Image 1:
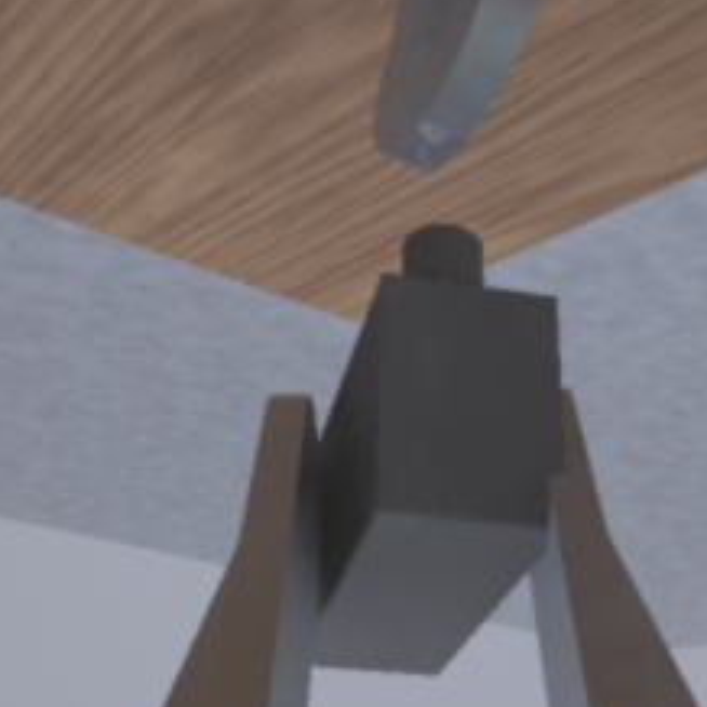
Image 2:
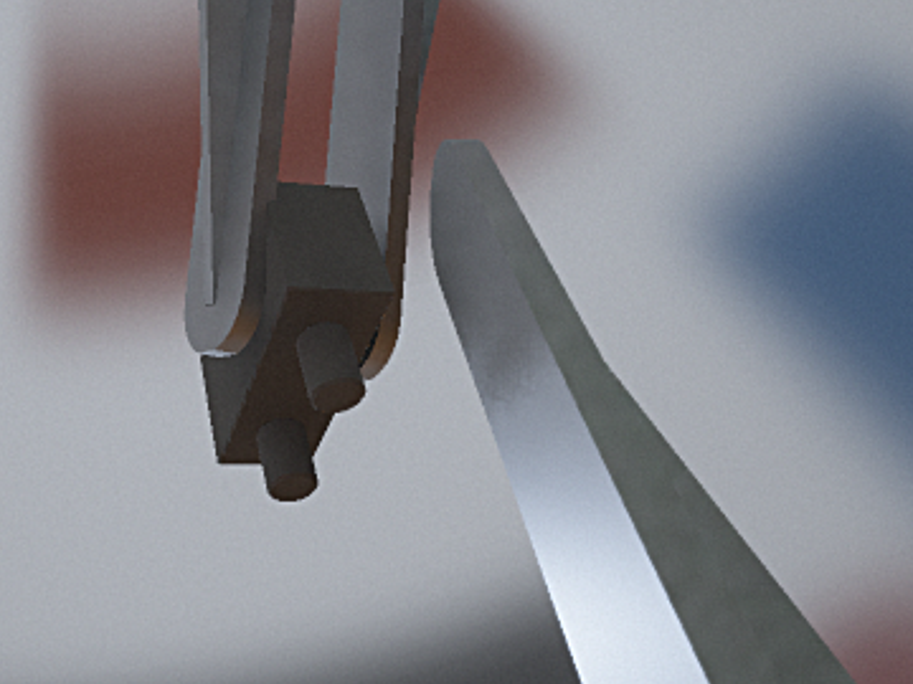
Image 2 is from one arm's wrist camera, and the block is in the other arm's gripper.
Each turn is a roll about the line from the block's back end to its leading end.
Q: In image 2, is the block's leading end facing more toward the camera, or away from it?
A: Toward

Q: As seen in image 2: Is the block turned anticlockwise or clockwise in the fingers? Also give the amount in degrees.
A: Anticlockwise, 14°

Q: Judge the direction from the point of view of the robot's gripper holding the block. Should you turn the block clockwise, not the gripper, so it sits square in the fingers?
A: No
